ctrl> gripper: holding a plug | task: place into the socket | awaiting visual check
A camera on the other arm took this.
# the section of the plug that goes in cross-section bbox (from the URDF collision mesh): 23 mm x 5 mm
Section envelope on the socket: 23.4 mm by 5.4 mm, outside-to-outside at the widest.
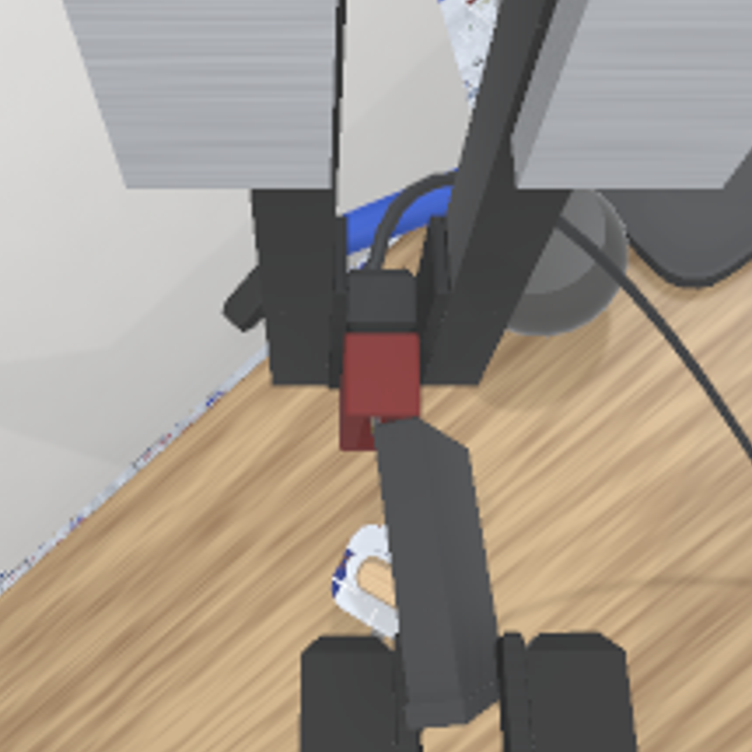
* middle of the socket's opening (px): (376, 434)
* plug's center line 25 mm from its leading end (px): (459, 667)
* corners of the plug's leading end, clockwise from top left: (372, 424), (418, 415), (468, 446), (429, 453)
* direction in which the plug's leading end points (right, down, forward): [-0.11, -0.96, 0.26]
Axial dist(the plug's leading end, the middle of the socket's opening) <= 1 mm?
no
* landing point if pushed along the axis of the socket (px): (422, 361)
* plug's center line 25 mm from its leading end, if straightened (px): (433, 668)
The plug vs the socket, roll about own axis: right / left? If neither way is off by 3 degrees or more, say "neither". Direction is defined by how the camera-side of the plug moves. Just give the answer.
left
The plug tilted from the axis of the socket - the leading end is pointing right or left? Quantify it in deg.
left, 6 degrees
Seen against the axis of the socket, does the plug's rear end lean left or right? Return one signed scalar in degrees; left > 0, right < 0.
-6
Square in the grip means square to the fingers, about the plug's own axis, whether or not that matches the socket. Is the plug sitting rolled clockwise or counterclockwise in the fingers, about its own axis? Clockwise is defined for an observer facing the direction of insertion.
counterclockwise
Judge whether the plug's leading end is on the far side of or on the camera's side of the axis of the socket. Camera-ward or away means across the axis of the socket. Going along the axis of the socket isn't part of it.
camera's side
